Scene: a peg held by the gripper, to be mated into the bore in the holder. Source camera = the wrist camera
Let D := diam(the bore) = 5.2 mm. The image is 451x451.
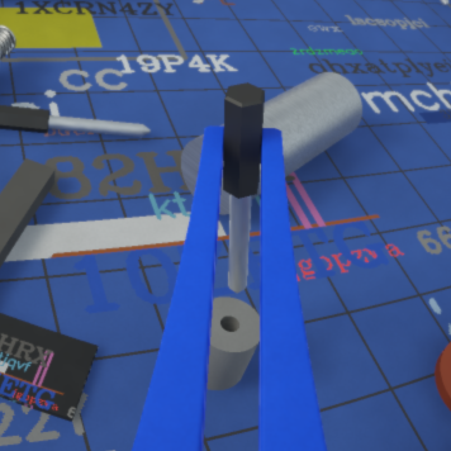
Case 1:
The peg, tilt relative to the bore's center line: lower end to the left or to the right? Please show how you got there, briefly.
Lower end at (237, 291)
50 mm back along its center line: (242, 145)
If it were straight, that would be at (290, 151)
The difference has a component of 46.3 px to the left
At about 4.63 px/mm, that's 46.3 / 4.63 = 10.0 mm
Its tail end leans asin(10.0 / 50) = 12° that way, so its lower end points to the right
Answer: right
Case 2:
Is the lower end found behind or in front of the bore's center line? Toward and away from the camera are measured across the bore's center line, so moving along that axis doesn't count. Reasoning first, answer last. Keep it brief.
Lower end at (237, 291), bore at (230, 323)
Gap along the axis ≈ 2.4 mm
Pushed straight in, it lands at (235, 296)
Its miss has a component of 27.4 px away from the viewer
Scale that way ≈ 2.94 px/mm
Offset = 27.4 / 2.94 = 9.3 mm
Answer: behind
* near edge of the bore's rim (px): (227, 331)
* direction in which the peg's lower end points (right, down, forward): [-0.03, 0.83, 0.56]
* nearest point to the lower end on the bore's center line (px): (232, 318)
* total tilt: 12 deg
